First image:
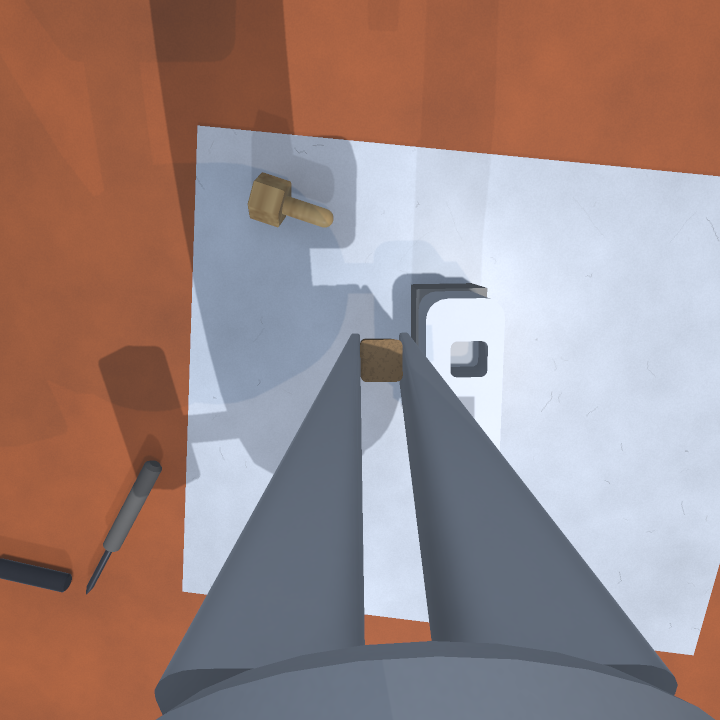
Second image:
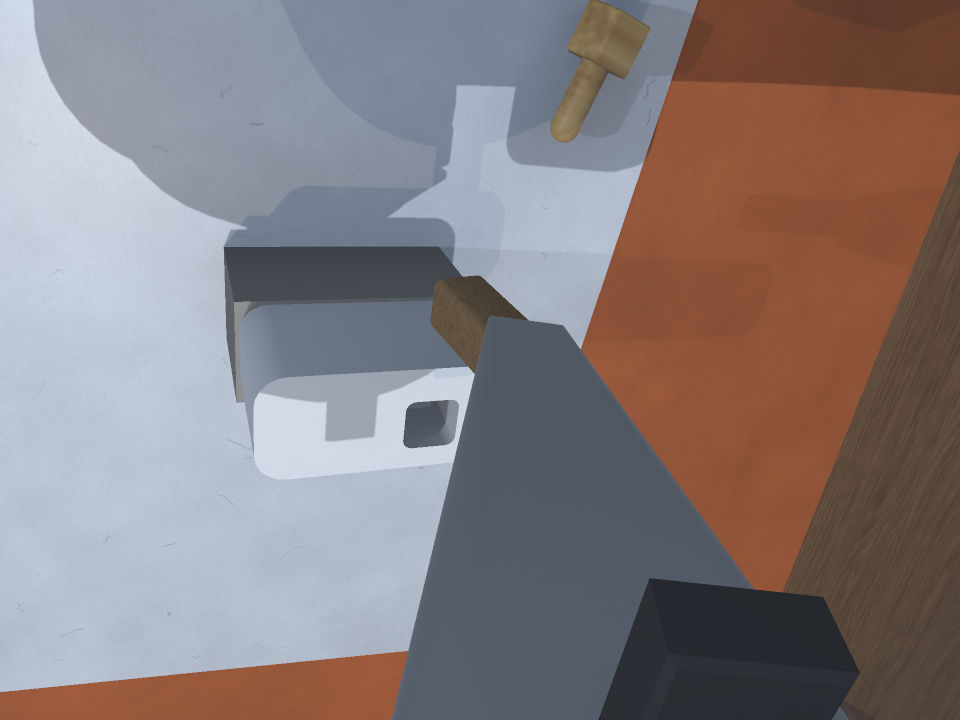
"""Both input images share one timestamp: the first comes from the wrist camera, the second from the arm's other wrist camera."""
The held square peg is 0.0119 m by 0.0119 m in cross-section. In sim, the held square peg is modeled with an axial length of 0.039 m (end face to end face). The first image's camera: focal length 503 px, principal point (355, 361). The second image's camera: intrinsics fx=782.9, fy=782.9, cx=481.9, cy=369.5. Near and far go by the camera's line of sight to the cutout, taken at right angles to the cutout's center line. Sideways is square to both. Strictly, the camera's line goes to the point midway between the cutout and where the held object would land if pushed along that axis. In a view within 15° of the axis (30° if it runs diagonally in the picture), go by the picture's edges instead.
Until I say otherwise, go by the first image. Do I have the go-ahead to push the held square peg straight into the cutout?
No. Tilt the held square peg's rear end 2° left and 9° toward the bottom of the picture, pivoting on its tip. Move the held square peg 33.0 mm right and 1.5 mm toward the bottom of the picture. Then guide it straight in.
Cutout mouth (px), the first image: (469, 359)
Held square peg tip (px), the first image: (376, 355)
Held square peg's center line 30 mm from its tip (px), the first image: (380, 359)
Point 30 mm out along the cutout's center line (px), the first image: (485, 379)
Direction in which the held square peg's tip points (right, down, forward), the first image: [0.01, -0.06, 1.00]
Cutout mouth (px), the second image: (431, 424)
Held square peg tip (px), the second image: (456, 301)
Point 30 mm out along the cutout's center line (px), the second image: (471, 502)
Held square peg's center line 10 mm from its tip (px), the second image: (477, 322)
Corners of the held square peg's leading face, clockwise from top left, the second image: (435, 279), (484, 274), (476, 322), (429, 327)
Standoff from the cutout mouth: 1.2 mm
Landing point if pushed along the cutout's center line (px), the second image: (455, 298)
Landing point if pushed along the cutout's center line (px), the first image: (376, 354)

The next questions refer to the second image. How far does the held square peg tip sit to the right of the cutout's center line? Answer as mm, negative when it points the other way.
19.7

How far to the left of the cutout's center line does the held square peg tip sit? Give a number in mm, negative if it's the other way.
-19.7

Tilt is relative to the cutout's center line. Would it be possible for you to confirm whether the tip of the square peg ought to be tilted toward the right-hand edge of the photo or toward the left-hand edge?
It ought to be tilted toward the right-hand edge.
